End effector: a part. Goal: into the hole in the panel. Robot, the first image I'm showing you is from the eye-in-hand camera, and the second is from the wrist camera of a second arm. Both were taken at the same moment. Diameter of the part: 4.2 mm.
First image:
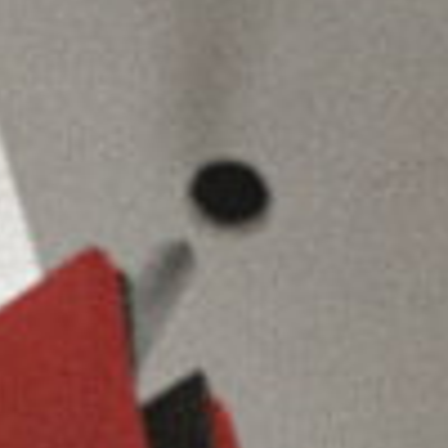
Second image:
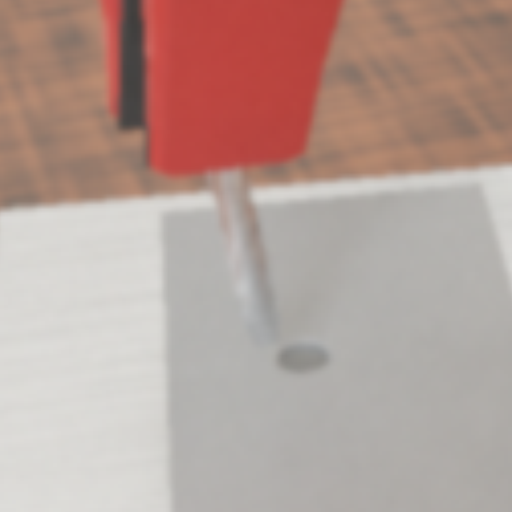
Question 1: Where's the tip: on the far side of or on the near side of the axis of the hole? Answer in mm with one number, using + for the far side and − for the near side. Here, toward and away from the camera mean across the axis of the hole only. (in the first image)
3
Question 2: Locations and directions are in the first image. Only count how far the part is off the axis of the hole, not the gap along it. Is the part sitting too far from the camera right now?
Yes
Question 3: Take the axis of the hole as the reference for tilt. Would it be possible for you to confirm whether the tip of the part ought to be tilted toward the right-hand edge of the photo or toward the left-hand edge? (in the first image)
It ought to be tilted toward the left-hand edge.
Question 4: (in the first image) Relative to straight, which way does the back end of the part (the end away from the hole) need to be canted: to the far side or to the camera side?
Far side
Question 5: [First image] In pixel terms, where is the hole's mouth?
(228, 198)
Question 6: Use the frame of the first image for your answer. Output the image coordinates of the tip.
(177, 257)
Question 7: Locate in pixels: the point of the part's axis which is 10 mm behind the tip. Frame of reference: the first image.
(140, 316)
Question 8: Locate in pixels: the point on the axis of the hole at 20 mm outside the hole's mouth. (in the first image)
(206, 357)
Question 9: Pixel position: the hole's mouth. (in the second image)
(302, 355)
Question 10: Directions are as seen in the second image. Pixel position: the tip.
(266, 340)
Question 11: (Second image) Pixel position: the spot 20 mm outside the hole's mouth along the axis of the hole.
(291, 205)
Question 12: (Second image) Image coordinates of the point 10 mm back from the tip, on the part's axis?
(247, 260)
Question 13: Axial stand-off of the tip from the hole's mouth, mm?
4 mm
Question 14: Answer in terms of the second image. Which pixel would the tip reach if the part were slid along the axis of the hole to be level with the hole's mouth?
(269, 368)
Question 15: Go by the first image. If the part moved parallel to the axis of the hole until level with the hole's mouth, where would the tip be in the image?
(182, 229)
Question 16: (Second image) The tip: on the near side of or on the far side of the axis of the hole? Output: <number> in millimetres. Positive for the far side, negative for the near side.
-2
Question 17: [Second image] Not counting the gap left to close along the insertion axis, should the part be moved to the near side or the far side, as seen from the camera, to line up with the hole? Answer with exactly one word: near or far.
far
